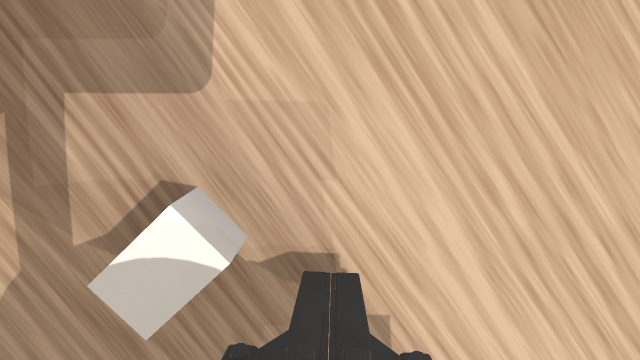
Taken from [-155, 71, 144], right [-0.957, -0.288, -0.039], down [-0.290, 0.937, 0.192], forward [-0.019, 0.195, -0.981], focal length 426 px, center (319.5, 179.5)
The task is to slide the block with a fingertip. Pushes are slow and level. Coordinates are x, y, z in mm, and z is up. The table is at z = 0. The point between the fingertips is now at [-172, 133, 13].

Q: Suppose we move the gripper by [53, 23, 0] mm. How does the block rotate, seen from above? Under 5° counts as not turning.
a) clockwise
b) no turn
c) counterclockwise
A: a

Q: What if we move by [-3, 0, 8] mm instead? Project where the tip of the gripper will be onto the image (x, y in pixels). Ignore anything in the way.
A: [337, 308]

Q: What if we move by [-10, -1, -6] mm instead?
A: [358, 291]

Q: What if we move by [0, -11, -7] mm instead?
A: [340, 256]
